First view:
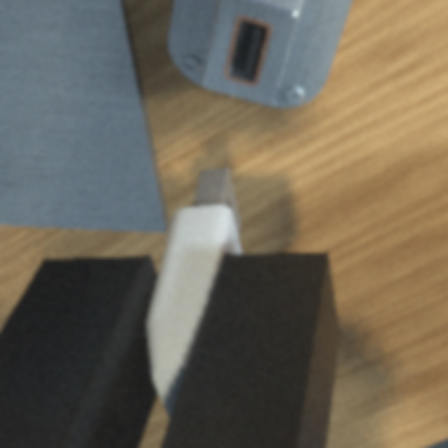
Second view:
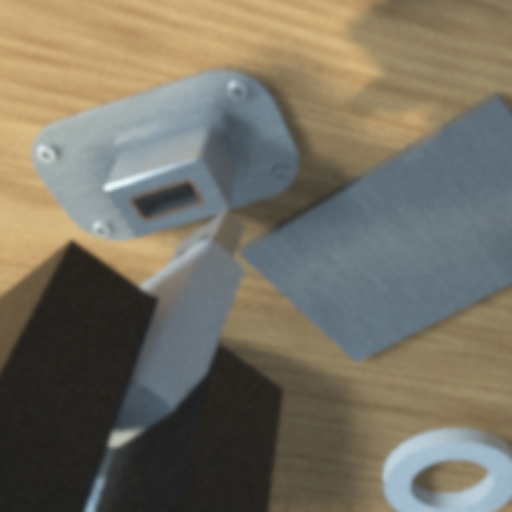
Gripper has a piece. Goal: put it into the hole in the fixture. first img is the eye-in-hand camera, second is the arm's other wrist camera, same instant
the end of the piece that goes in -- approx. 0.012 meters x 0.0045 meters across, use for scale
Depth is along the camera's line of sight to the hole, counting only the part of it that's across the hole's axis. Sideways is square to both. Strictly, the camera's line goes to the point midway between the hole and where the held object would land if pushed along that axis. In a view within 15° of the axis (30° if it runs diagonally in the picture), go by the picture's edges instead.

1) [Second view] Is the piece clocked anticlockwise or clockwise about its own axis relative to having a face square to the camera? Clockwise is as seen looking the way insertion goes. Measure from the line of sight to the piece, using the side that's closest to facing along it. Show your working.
Across its leading end, its midline runs from (202, 227) to (221, 245)
Square to the camera, that would run from (199, 230) to (224, 241)
So it's rolled about 23° clockwise
Answer: Clockwise
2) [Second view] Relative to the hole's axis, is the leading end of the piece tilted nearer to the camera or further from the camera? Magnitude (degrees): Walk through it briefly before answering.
If it were straight, the piece would be seen about 40° from end-on
It's seen about 38° from end-on
Its tail end leans 40 - 38 = 2° nearer to the camera, so its leading end points further from the camera
Answer: Further, 2°
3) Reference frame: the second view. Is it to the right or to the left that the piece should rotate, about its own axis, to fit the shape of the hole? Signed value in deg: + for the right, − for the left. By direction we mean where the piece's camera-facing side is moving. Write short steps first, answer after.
Across its leading end, its midline runs from (202, 227) to (221, 245)
Matched to the hole, that would run from (206, 225) to (217, 246)
So it's rolled about 21° to the left
Answer: 21
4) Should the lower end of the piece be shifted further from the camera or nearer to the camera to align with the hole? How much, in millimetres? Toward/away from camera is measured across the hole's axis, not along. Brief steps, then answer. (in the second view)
The second view: leading end at (211, 236), hole at (166, 200)
The first view: leading end at (221, 196), hole at (247, 52)
Let g be the gap along the axis, d the offset away from the second view's camera, and s the offset to the right in the second view
s ≈ 9.4 mm
In the second view it looks 3.3 mm out along the axis: 0.62 g + 0.78 d - 0.04 s = 3.3
In the first view it looks 23.8 mm out along the axis: 0.55 g - 0.46 d + 0.7 s = 23.8
Solving: g = 21.2 mm, d = -12.1 mm
Answer: Further, 12.1 mm
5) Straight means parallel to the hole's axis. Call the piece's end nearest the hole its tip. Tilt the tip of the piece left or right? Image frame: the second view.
Left
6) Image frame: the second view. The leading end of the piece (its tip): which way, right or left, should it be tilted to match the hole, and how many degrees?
Left, 7°
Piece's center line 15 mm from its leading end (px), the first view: (209, 261)
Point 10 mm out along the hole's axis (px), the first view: (235, 82)
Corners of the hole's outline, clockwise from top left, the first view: (240, 18), (268, 27), (254, 83), (227, 75)
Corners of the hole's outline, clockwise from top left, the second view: (131, 199), (189, 181), (201, 200), (144, 218)
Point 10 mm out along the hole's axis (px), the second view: (155, 232)
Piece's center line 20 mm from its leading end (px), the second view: (174, 315)
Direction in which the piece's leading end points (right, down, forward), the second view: [0.05, -0.48, 0.88]
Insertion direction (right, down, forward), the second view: [-0.05, -0.55, 0.83]
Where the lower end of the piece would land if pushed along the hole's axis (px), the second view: (230, 165)
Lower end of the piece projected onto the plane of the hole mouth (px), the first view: (248, 121)
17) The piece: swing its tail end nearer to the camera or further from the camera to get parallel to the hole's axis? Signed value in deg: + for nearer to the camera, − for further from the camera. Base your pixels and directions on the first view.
-4
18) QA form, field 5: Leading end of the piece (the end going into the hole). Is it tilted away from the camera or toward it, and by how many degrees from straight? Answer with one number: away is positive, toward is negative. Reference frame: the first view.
4°
